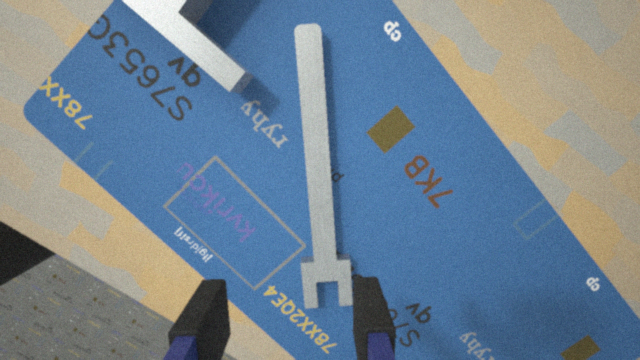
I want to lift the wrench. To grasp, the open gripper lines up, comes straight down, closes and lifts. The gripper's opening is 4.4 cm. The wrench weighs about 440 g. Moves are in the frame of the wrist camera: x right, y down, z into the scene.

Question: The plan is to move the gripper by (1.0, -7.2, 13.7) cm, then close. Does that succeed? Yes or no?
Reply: Yes

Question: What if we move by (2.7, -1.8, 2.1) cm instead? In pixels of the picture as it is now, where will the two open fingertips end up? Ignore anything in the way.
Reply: (306, 244) and (410, 242)

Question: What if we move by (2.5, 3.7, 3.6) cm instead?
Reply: (304, 354) and (398, 352)

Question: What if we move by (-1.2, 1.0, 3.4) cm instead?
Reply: (223, 300) and (318, 299)
